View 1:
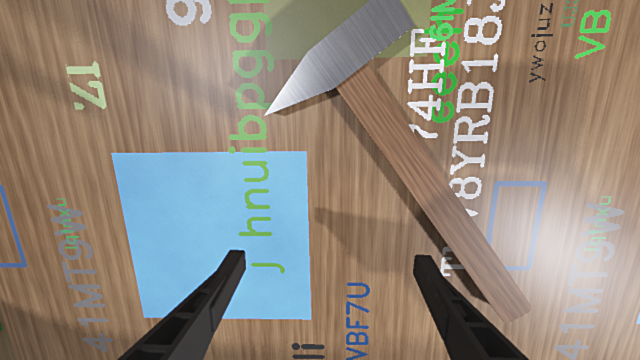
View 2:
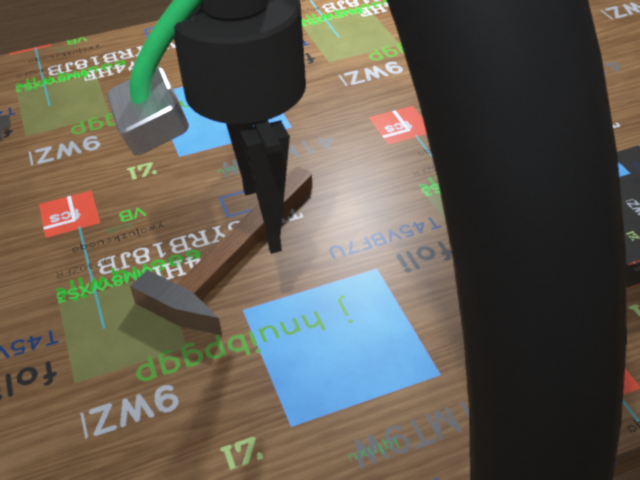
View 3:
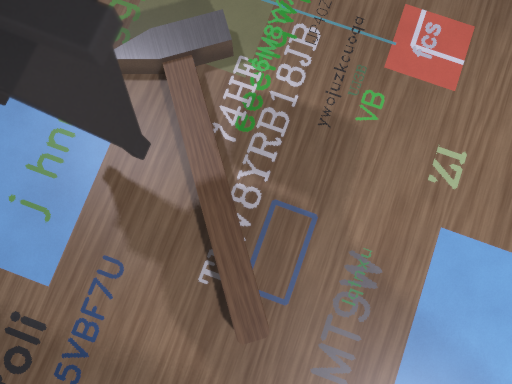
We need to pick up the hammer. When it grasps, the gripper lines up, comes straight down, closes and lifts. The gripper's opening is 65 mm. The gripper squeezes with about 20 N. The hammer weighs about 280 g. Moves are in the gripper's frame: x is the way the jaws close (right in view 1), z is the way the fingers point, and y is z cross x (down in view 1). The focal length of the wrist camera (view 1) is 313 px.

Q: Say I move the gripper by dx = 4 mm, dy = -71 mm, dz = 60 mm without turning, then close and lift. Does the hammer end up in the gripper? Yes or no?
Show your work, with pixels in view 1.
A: Open fingertips: [276, 76] and [403, 77]
Their height above the table: 19 mm
Way in: clear.
The fingers overlap it by 3 mm from their tips.
Width at the pads: 35 mm
Once gripped, the pads press on it about 15° from head-on.
Weight: about 280 g
Center of mass: [356, 75], 19 mm horizontally from the middle of where it's gripped
The pads can hold that.
Answer: Yes

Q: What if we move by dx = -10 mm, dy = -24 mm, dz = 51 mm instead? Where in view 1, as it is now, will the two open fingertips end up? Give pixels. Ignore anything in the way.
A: [250, 169] and [374, 171]

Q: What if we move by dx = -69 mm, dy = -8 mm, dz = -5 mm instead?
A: [59, 241] and [229, 246]
